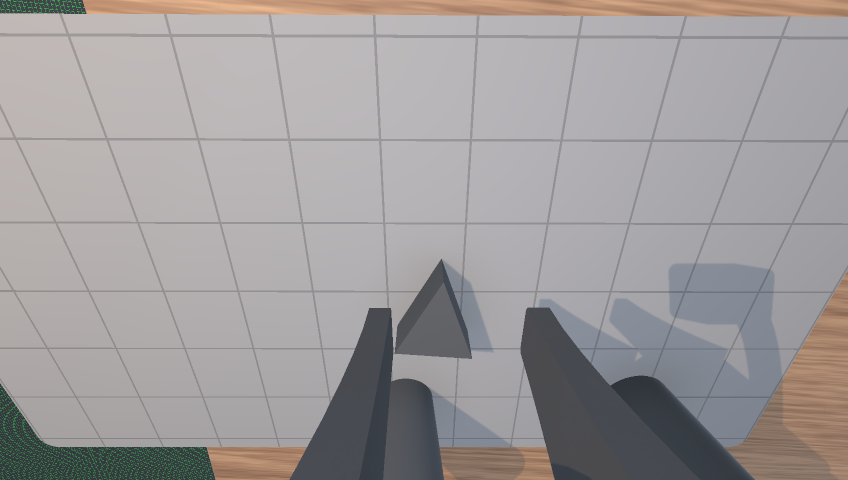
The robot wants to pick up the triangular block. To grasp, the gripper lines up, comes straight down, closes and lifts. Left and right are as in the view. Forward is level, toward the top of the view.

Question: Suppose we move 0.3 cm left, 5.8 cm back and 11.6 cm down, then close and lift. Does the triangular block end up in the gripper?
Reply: Yes
